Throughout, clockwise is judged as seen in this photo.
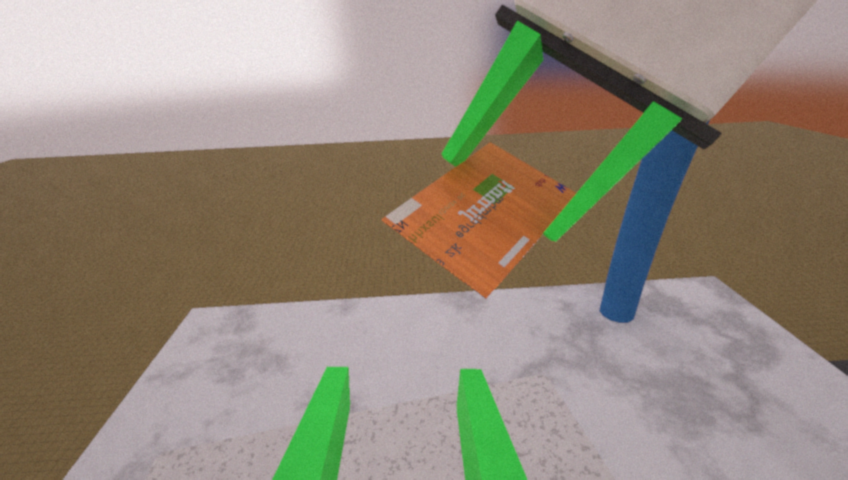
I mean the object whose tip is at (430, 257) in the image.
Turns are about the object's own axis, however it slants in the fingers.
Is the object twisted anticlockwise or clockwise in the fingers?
anticlockwise

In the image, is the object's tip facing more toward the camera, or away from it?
toward
